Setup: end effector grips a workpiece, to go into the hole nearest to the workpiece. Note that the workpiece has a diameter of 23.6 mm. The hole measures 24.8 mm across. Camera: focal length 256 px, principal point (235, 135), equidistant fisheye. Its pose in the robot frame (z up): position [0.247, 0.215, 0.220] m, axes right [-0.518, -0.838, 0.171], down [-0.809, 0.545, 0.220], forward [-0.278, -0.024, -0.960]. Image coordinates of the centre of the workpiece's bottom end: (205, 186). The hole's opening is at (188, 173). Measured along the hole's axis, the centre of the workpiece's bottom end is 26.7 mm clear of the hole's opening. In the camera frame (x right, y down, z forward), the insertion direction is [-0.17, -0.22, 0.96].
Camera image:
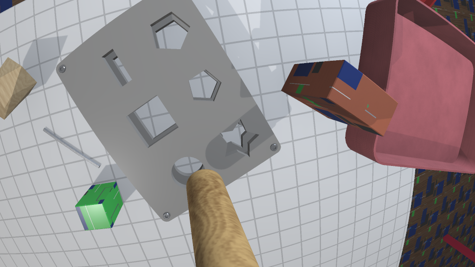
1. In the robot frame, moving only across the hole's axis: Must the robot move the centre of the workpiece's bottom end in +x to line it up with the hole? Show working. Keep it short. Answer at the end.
Move right ≈ -10.5 mm, along [-0.51, -0.86, 0.00]
Move away from the camera ≈ 0.7 mm, along [-0.86, 0.51, 0.00]
x: -10.5 × -0.51 + 0.7 × -0.86 = 4.8 mm
Answer: Yes
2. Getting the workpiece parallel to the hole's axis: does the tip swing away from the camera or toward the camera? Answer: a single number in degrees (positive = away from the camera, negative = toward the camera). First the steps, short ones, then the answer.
Tip at (205, 186)
50 mm back along its center line: (217, 235)
If it were straight, that would be at (212, 230)
The difference has a component of 5.5 px away from the camera
At about 1.78 px/mm, that's 5.5 / 1.78 = 3.1 mm
Its back end leans asin(3.1 / 50) = 4° that way, so its tip points toward the camera
Answer: 4
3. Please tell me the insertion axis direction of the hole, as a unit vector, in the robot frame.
[0.00, 0.00, -1.00]
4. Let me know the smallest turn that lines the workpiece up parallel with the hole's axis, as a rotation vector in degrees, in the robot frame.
[-1, 4, 0]
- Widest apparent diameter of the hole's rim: 34 px
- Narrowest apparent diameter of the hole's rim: 32 px
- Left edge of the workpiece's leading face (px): (186, 187)
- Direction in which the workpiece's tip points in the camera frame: [-0.22, -0.28, 0.94]
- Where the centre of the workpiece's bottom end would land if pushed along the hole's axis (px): (202, 171)
